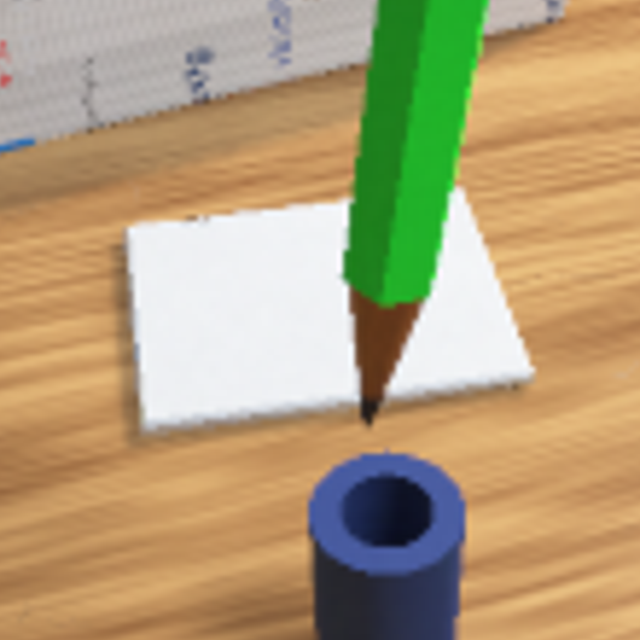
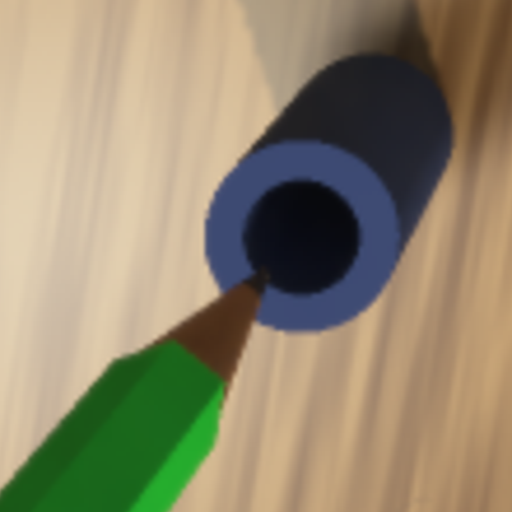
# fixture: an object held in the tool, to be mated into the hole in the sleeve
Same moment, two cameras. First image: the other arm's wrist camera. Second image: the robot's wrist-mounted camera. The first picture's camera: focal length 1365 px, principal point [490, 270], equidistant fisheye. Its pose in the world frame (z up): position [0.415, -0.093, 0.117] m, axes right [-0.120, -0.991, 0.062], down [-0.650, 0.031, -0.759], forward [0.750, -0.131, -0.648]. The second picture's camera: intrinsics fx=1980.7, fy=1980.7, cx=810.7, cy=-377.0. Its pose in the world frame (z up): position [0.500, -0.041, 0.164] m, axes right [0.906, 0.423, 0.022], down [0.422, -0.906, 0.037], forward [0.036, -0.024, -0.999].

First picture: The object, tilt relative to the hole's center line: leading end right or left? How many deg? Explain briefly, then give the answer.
Leading end at [367, 424]
30 mm back along its center line: [413, 127]
If it were straight, that would be at [368, 114]
The difference has a component of 44.7 px right
At about 15.09 px/mm, that's 44.7 / 15.09 = 3.0 mm
Its tail end leans asin(3.0 / 30) = 6° that way, so its leading end points left
Answer: left, 6 degrees
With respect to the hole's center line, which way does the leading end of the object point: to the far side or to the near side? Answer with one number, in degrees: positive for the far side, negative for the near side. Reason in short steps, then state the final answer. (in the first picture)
If it were straight, the object would be seen about 43° from end-on
It's seen about 41° from end-on
Its tail end leans 43 - 41 = 2° to the near side, so its leading end points to the far side
Answer: 2
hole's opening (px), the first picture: [387, 510]
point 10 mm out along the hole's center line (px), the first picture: [388, 433]
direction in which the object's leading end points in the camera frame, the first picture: [-0.16, 0.73, 0.67]
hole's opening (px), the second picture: [301, 237]
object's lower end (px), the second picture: [264, 273]
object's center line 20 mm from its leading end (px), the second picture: [143, 429]
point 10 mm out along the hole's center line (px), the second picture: [266, 289]
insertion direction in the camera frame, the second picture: [-0.02, -0.04, 1.00]
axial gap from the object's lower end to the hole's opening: 11.7 mm
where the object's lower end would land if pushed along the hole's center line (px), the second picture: [306, 212]
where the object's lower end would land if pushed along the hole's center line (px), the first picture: [367, 515]
